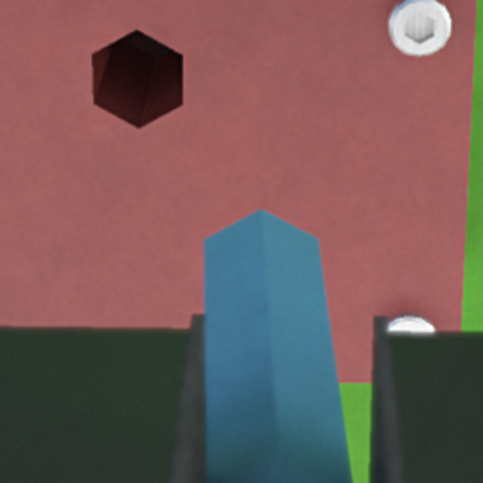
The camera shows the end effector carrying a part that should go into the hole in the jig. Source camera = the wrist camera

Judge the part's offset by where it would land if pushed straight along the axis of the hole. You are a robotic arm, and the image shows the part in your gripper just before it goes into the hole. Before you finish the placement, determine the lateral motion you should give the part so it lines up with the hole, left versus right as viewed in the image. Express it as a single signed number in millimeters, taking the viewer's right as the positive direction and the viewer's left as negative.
-12.8 mm
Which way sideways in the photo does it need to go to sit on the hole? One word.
left
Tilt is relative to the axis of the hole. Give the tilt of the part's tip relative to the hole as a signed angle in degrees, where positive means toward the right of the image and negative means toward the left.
-3°
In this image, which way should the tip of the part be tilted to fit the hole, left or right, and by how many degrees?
Right, 3 degrees
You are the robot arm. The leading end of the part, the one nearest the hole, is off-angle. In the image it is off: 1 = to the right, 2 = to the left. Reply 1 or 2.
2
